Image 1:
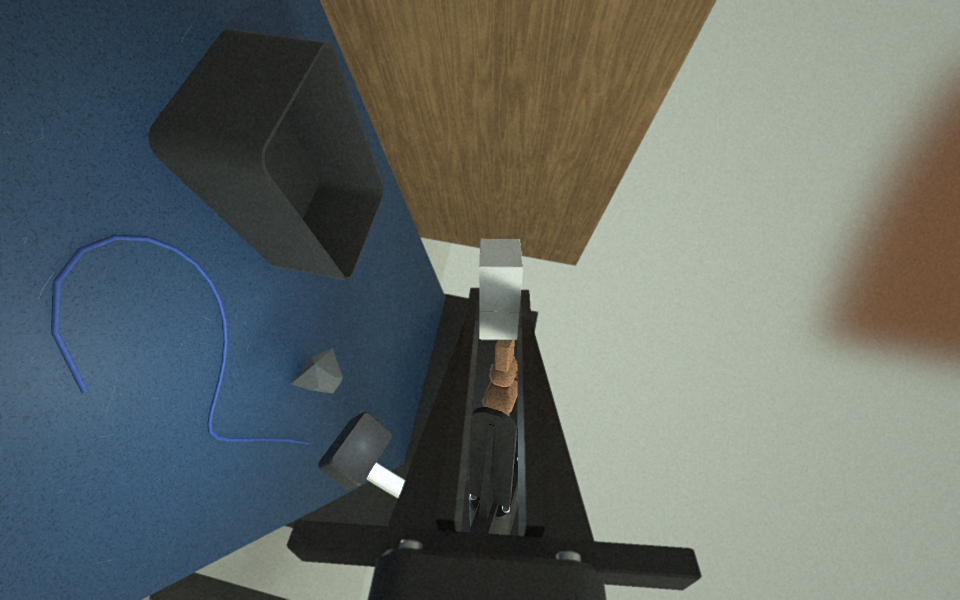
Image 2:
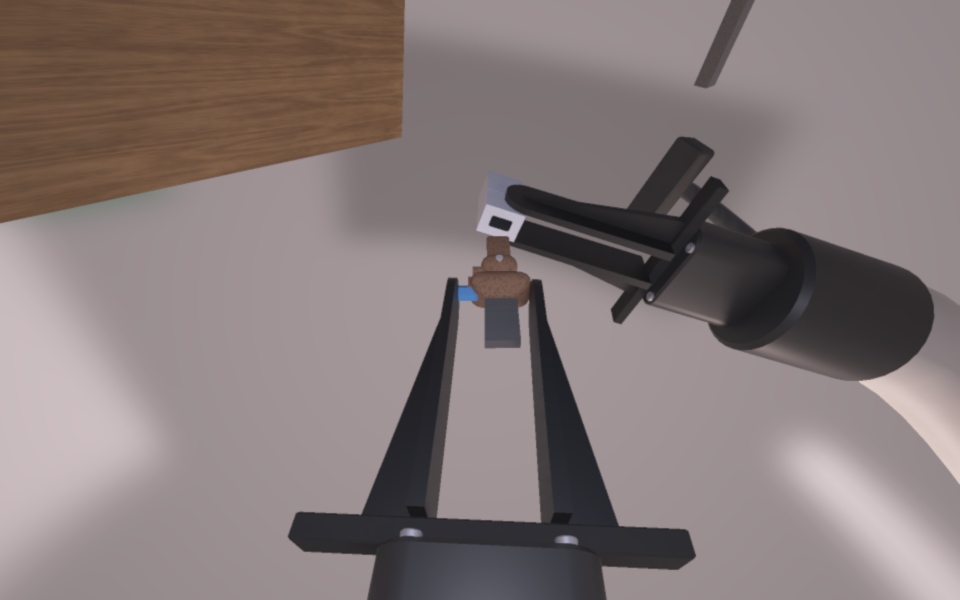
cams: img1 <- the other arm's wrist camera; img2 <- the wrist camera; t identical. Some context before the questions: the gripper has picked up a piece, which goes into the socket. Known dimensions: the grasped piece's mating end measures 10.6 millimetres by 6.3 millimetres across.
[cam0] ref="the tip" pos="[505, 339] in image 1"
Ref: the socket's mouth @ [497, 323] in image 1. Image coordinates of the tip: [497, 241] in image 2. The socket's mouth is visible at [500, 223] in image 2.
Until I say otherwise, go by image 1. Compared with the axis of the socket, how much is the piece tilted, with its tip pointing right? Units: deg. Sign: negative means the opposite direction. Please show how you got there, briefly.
Tip at [505, 339]
30 mm back along its center line: [503, 385]
If it were straight, that would be at [503, 382]
The difference has a component of 0.6 px right
At about 2.03 px/mm, that's 0.6 / 2.03 = 0.3 mm
Its back end leans asin(0.3 / 30) = 1° that way, so its tip points left
Answer: -1
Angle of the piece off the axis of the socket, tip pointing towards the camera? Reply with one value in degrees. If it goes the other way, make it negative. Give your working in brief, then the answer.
Tip at [505, 339]
30 mm back along its center line: [503, 385]
If it were straight, that would be at [503, 382]
The difference has a component of 2.1 px closer to the camera
At about 1.61 px/mm, that's 2.1 / 1.61 = 1.3 mm
Its back end leans asin(1.3 / 30) = 2° that way, so its tip points farther from the camera
Answer: -2
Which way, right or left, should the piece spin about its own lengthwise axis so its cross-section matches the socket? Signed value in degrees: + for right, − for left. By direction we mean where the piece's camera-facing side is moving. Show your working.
Across its tip, its midline runs from [499, 338] to [511, 341]
Matched to the socket, that would run from [498, 339] to [512, 339]
So it's rolled about 19° left
Answer: 19
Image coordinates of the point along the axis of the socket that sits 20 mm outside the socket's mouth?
[496, 355]
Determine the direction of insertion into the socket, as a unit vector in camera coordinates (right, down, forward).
[0.00, -0.78, -0.63]
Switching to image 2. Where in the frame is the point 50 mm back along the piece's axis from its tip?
[501, 319]
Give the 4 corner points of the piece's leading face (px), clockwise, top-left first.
[487, 236], [508, 236], [508, 246], [487, 246]
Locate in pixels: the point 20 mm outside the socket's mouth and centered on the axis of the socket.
[500, 248]
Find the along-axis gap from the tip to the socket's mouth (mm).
9.8 mm
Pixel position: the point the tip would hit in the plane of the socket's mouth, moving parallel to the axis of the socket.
[498, 229]
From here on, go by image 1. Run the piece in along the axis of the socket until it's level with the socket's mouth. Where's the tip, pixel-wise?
[506, 323]
